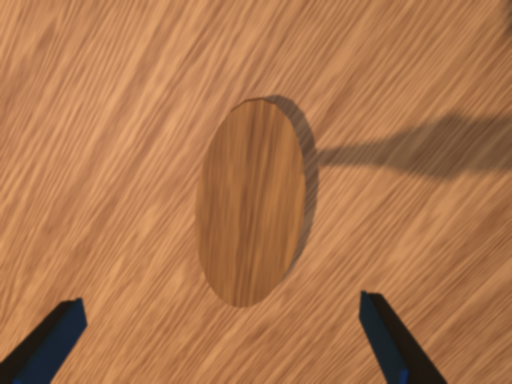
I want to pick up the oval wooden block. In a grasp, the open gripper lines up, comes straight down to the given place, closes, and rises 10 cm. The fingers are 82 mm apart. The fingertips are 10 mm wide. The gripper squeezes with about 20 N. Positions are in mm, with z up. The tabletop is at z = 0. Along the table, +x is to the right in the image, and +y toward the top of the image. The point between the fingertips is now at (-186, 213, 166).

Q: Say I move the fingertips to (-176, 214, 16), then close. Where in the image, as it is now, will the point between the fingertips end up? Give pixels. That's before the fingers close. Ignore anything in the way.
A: (253, 170)

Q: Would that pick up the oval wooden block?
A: Yes.
